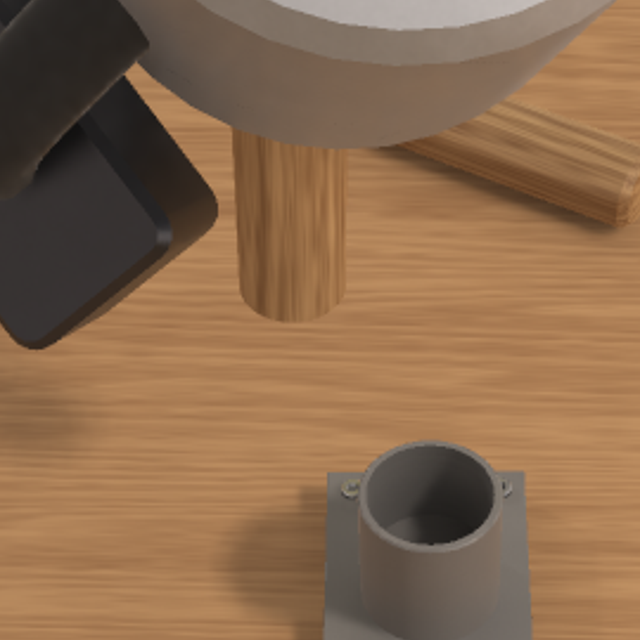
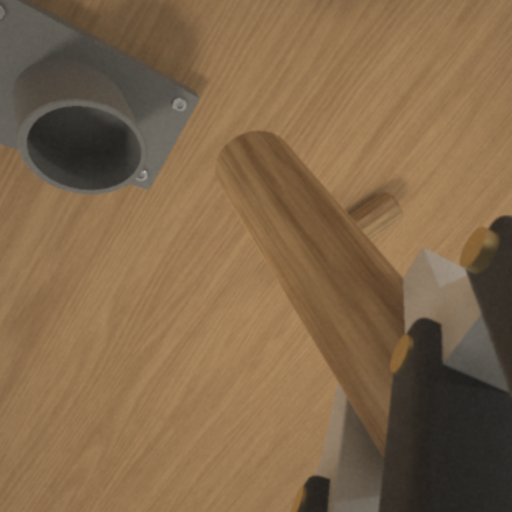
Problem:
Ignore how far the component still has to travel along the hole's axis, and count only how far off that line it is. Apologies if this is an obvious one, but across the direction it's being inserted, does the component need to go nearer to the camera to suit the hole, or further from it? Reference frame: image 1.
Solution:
nearer
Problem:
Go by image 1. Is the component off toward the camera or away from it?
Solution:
away
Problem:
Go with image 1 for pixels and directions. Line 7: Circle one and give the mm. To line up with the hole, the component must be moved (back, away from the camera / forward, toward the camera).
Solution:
Forward, toward the camera, 24.6 mm
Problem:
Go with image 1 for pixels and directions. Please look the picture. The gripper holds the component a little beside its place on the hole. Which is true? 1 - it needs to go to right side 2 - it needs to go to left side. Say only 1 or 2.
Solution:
1
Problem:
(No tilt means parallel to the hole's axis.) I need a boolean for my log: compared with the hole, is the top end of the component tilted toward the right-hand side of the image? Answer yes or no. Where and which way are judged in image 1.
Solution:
yes
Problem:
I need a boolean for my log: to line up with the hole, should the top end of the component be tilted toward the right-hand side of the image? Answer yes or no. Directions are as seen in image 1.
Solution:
no
